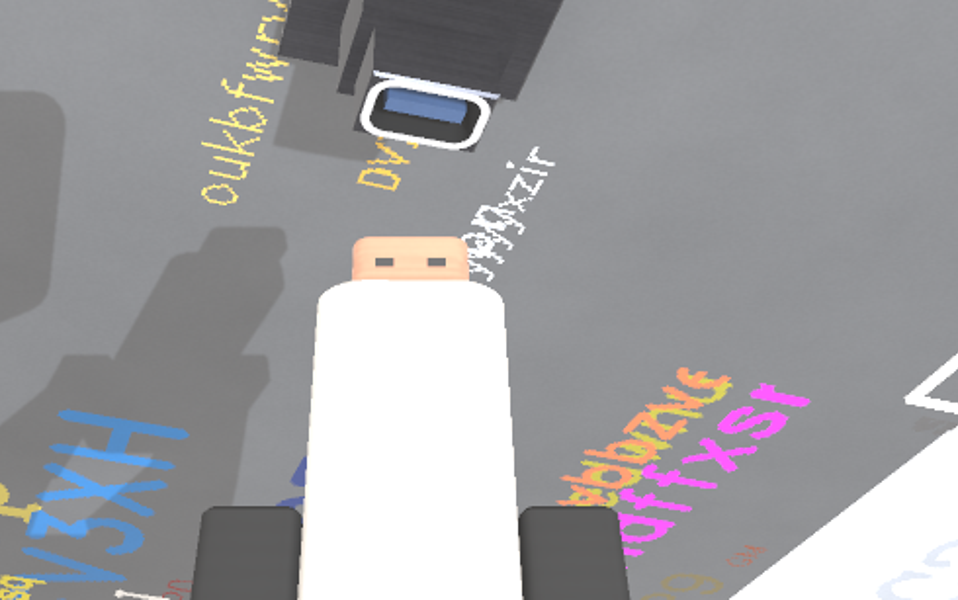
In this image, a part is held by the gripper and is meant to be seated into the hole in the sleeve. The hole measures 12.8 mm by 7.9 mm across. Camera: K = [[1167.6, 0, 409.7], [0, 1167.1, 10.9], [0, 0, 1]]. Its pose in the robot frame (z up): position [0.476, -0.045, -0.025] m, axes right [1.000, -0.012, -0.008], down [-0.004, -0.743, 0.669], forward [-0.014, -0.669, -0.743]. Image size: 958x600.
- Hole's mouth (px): (425, 115)
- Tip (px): (410, 255)
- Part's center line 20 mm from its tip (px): (410, 432)
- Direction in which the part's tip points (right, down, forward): [0.00, -0.68, 0.73]
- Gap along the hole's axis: 20.7 mm
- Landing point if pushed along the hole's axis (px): (412, 113)
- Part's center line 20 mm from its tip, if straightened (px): (409, 430)
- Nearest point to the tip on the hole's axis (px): (425, 257)
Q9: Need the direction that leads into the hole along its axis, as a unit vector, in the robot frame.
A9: [0.00, 0.00, -1.00]
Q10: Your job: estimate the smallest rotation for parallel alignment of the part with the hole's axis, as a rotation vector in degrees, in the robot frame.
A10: [-1, 0, 0]
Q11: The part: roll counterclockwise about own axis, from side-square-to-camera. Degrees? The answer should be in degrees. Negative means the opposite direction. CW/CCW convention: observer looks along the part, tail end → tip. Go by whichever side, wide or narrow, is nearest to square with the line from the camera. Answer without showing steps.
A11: 0
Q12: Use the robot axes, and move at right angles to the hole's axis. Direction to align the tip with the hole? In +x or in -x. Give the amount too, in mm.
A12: 1.6 mm +x
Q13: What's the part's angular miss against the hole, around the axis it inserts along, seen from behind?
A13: 15 degrees counterclockwise
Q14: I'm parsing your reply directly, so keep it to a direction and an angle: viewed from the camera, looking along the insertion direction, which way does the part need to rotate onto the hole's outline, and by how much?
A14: clockwise 15°
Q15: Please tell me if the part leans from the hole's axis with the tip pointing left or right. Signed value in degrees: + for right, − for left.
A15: 0
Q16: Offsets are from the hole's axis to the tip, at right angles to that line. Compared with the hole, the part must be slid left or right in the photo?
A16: Right
